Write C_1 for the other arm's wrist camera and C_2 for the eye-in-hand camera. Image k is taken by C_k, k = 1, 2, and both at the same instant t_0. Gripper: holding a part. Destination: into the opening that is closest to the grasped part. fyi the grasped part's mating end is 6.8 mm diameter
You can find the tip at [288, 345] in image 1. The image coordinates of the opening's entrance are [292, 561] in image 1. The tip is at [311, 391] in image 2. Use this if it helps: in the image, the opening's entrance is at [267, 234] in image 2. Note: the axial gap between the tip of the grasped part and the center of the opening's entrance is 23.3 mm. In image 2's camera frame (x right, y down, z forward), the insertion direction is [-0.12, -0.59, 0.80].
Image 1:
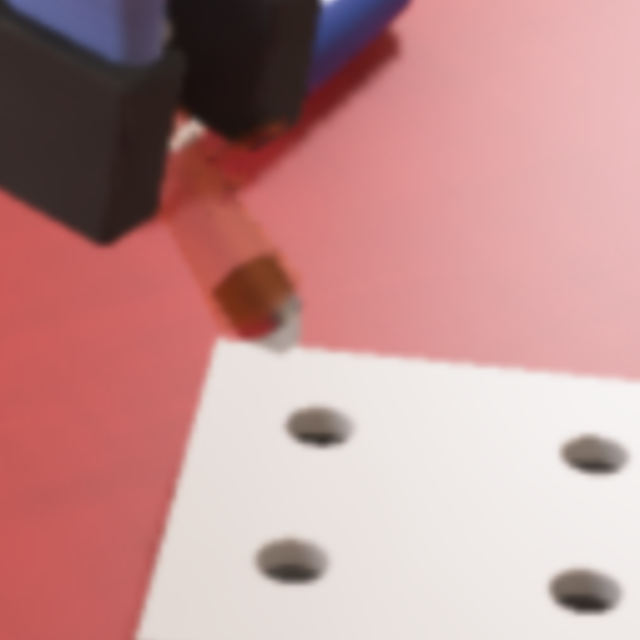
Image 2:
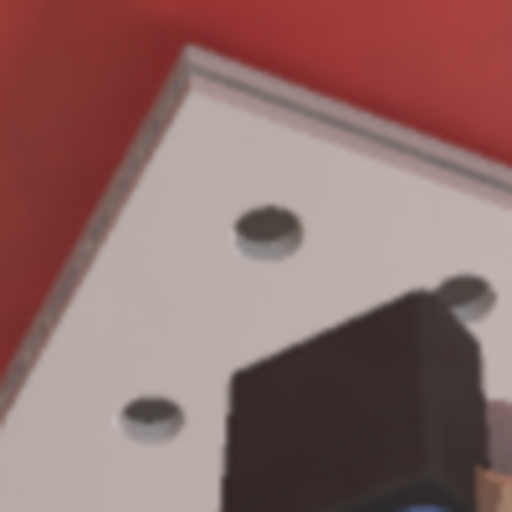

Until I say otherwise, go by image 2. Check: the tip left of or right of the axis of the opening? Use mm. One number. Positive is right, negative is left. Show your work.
Tip at [311, 391], opening at [267, 234]
Gap along the axis ≈ 23.3 mm
Pushed straight in, it lands at [289, 228]
Its miss has a component of 22.1 px right
Scale that way ≈ 9.96 px/mm
Offset = 22.1 / 9.96 = 2.2 mm
Answer: +2.2

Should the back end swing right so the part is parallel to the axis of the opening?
no

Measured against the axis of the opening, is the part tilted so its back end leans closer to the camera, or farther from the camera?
closer
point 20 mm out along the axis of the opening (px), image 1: [301, 387]
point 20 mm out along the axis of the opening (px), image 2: [284, 372]
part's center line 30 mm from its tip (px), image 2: [479, 484]
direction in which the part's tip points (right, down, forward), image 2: [-0.43, -0.10, 0.90]
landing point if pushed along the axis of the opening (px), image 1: [278, 549]

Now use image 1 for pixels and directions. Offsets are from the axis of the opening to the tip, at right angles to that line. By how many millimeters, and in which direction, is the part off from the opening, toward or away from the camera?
1.8 mm away from the camera

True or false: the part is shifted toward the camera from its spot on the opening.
False
